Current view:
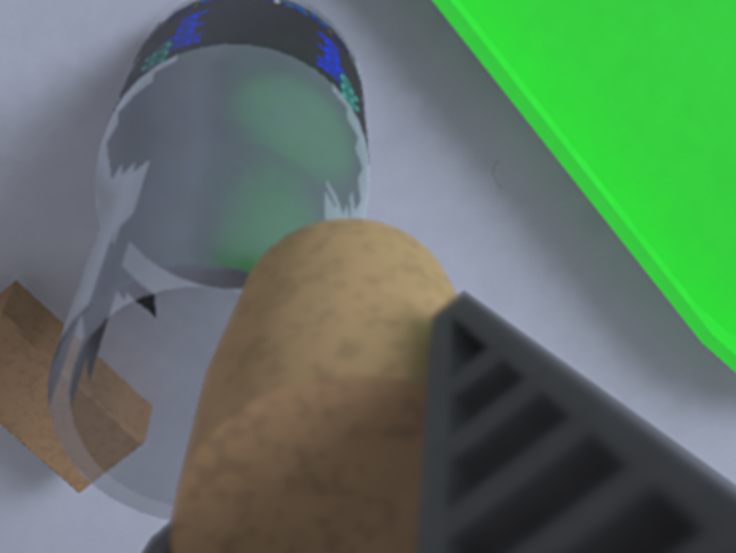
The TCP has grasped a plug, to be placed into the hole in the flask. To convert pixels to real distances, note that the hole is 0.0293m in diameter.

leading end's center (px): [347, 315]
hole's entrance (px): [199, 400]
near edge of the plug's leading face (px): [356, 218]
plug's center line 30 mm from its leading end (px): [354, 497]
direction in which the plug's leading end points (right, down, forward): [-0.05, -0.32, 0.95]
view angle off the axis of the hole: 34 degrees
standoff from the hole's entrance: 0.52 cm
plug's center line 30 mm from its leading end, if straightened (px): [354, 497]
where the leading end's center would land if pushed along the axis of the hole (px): [346, 291]
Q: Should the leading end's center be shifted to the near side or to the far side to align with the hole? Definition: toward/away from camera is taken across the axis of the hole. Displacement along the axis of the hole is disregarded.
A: far side
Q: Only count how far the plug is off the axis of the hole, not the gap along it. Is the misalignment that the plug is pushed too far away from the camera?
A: No
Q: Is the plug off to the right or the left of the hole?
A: It's off to the right.
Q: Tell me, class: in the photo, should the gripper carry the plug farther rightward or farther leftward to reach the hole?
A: It should carry it farther leftward.
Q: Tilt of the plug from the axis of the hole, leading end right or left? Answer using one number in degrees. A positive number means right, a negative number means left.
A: 0
